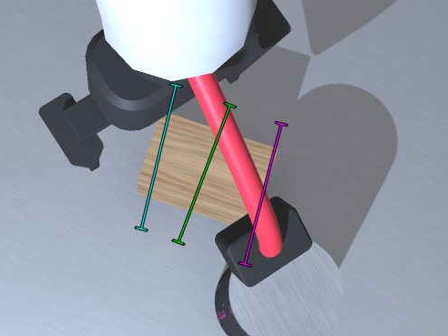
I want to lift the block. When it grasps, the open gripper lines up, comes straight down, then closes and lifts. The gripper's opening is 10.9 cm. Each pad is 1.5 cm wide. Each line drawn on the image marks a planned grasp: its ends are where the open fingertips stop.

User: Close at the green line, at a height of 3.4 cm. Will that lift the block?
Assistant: Yes
